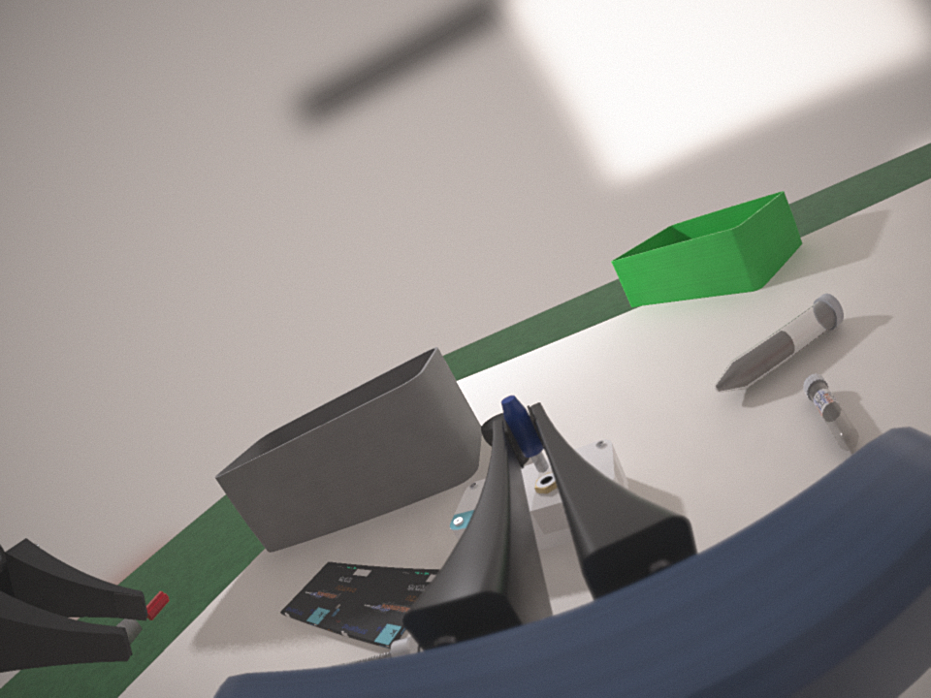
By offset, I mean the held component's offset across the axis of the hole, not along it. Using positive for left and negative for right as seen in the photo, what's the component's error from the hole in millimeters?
-1 mm

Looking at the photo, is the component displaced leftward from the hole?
No

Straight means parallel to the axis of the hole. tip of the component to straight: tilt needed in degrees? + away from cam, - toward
-3°

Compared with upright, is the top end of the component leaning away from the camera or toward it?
toward

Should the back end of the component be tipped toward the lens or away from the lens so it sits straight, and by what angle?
Away from the lens, 3°

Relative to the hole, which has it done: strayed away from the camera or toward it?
toward
